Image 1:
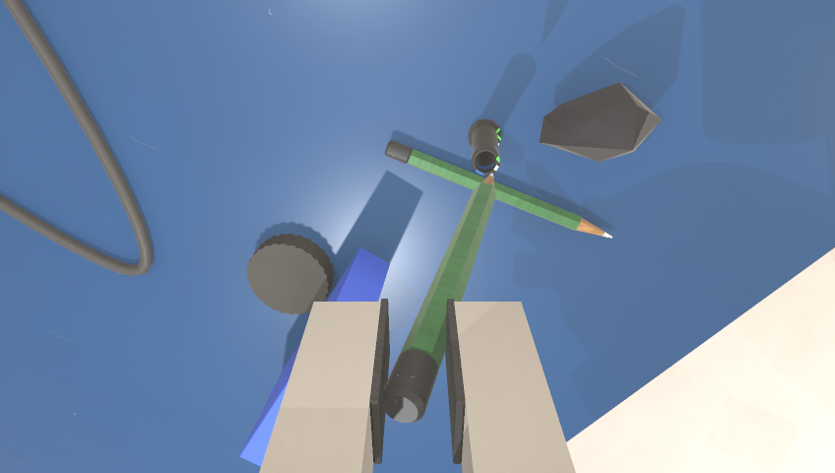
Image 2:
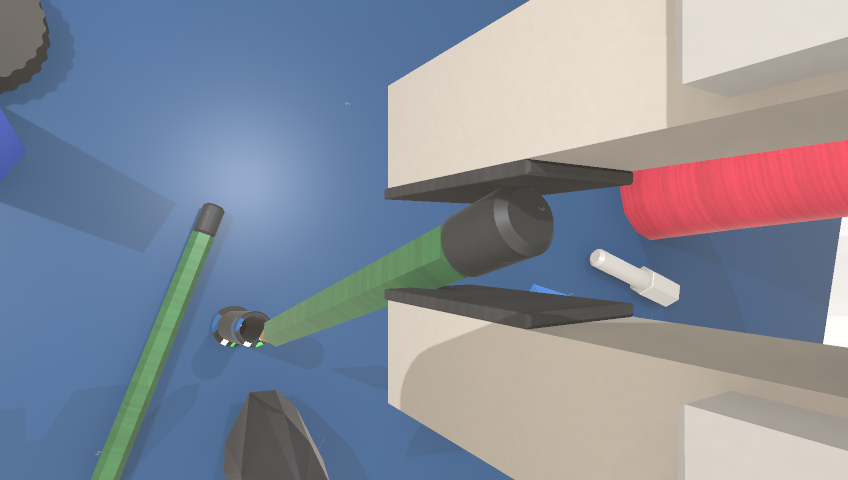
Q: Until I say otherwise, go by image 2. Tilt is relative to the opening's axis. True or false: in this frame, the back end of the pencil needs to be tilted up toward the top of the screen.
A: False
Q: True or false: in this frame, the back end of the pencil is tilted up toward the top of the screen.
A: True
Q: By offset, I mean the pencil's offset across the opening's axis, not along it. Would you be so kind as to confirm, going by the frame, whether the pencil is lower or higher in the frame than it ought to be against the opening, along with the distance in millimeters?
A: Lower, 2.5 mm
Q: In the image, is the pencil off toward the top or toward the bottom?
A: Bottom
